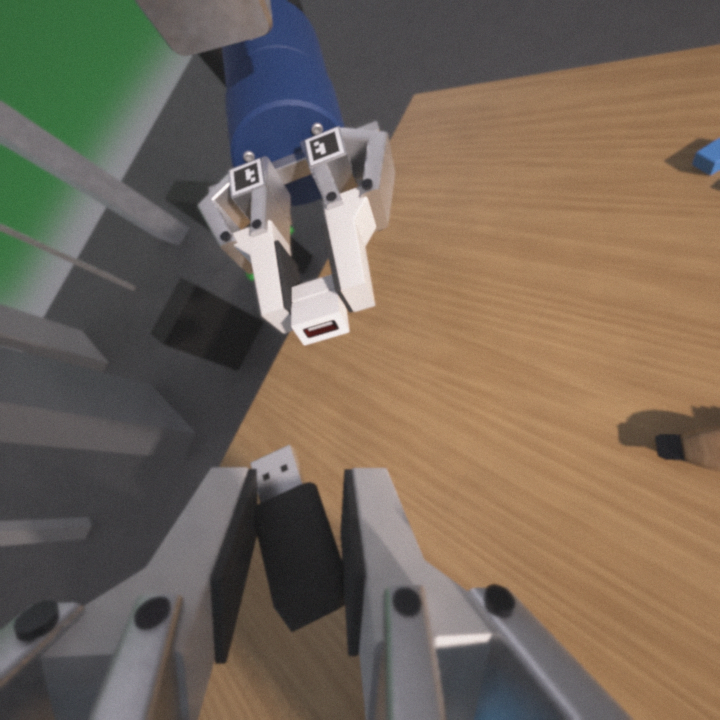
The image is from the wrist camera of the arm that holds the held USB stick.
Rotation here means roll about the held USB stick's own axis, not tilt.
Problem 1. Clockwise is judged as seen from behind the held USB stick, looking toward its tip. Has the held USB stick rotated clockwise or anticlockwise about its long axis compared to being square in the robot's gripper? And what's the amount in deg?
anticlockwise, 17°

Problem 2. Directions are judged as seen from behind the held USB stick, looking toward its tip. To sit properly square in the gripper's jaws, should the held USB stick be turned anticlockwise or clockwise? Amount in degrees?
clockwise, 17°

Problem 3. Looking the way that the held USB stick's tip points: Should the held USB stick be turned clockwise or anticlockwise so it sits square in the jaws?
clockwise

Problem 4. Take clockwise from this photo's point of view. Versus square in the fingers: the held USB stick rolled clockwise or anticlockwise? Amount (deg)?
anticlockwise, 17°
